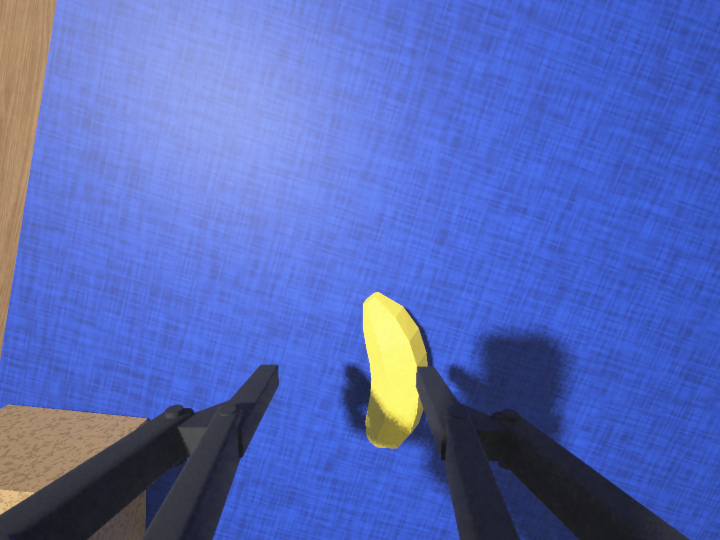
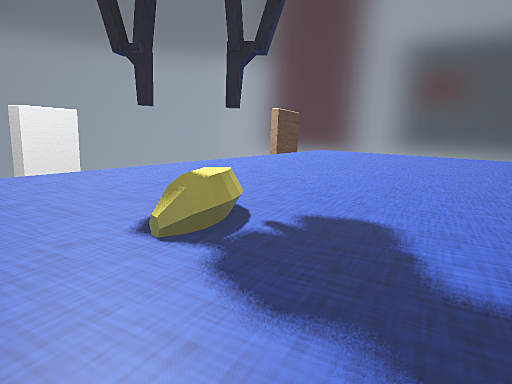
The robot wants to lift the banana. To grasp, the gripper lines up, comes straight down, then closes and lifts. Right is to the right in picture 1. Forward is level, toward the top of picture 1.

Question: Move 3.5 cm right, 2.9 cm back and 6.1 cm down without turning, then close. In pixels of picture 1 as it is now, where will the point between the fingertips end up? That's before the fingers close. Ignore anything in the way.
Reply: (409, 373)

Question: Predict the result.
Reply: It's held firmly, and lifts cleanly.

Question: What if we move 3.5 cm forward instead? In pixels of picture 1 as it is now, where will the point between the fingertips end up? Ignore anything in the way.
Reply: (346, 290)

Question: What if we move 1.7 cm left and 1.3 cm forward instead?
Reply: (304, 344)
